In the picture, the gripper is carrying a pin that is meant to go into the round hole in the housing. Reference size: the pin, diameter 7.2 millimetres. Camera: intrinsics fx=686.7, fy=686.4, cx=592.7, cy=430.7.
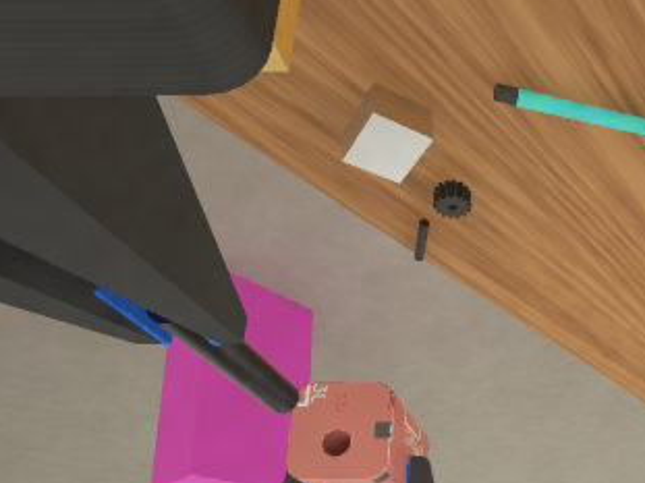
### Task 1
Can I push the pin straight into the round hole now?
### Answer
Yes. It's lined up and straight, so guide it straight in.
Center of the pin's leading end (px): (283, 398)
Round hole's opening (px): (336, 442)
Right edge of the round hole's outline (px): (350, 442)
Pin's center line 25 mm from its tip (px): (225, 350)
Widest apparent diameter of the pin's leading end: 34 px
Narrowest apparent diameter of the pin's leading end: 29 px
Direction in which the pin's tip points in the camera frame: [0.00, 0.31, 0.95]
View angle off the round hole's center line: 26 deg
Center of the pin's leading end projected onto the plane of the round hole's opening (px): (336, 442)
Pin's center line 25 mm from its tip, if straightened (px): (225, 350)
